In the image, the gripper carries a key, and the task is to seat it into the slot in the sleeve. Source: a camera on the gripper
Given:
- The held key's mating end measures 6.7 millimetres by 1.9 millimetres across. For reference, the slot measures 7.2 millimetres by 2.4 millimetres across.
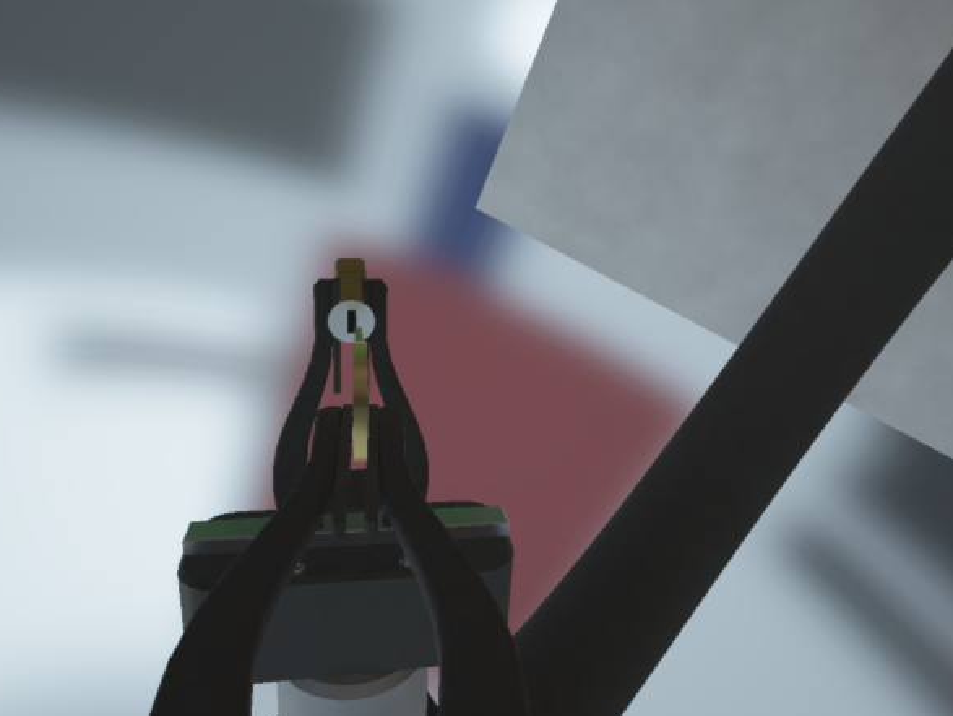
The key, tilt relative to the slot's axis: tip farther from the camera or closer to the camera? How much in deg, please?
0 degrees
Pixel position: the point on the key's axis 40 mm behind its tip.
(360,413)
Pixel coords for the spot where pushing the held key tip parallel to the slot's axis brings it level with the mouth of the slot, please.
(357,321)
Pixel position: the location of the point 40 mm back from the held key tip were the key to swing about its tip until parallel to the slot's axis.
(361,413)
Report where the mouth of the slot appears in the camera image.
(351,321)
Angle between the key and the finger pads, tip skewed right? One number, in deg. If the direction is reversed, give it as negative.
-2
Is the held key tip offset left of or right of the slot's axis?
Right
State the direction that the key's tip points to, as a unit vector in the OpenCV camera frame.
[-0.16, -0.46, 0.87]
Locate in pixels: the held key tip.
(358,333)
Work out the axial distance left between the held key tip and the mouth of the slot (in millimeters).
8 mm
